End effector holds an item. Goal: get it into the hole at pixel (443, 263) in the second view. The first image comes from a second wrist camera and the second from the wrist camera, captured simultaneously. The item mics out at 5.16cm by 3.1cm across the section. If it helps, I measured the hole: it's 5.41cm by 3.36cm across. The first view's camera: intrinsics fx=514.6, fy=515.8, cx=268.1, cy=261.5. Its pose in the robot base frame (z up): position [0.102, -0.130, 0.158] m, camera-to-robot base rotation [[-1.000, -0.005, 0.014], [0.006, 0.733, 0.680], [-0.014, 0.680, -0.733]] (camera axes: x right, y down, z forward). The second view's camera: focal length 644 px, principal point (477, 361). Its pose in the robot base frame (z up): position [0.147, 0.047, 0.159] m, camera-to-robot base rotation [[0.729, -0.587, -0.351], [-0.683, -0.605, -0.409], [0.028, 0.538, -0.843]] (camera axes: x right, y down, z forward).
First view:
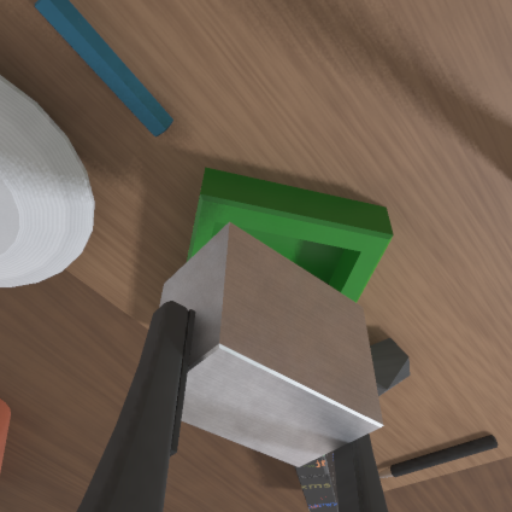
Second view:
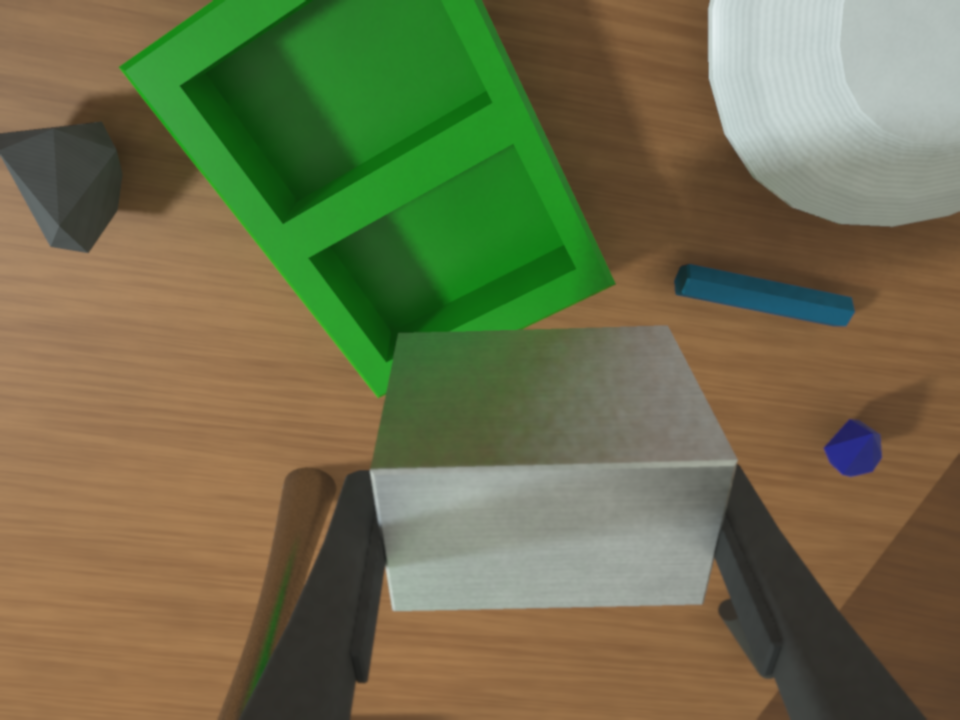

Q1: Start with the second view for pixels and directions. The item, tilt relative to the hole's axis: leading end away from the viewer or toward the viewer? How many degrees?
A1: 1° away
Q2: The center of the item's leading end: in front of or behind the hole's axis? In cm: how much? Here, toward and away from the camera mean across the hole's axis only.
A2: 1.53 cm behind
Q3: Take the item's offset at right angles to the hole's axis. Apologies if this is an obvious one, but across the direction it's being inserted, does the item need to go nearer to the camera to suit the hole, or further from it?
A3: nearer
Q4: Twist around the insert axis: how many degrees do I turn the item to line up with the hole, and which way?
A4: 27°, counterclockwise
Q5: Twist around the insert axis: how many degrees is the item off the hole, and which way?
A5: 27°, clockwise
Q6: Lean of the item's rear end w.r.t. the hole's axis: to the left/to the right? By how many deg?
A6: 1° left
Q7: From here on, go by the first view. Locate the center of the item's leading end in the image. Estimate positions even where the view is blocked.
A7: (265, 294)
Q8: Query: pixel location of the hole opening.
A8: (277, 270)
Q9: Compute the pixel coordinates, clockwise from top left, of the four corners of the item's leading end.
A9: (166, 282), (230, 222), (360, 305), (293, 350)
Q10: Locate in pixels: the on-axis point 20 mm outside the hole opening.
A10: (277, 309)
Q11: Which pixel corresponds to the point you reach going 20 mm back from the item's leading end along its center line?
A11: (265, 349)
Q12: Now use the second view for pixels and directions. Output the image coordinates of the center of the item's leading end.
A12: (531, 393)
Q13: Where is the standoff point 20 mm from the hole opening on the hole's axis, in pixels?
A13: (442, 302)
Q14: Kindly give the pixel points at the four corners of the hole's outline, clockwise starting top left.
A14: (308, 258), (513, 143), (576, 268), (386, 362)
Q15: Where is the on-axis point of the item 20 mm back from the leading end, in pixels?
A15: (539, 458)
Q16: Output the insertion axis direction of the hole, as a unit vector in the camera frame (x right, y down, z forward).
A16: [-0.03, -0.54, 0.84]
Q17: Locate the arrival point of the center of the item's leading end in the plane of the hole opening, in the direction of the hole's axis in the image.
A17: (517, 314)
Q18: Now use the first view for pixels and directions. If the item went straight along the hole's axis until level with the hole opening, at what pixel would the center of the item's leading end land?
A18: (267, 222)
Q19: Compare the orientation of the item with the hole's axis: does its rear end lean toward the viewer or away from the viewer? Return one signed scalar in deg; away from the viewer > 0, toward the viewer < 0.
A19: +1
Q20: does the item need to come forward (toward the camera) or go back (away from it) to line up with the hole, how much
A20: back, 22.6 mm
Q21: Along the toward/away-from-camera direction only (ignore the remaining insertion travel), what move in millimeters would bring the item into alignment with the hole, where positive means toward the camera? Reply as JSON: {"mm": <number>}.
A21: {"mm": -22.6}
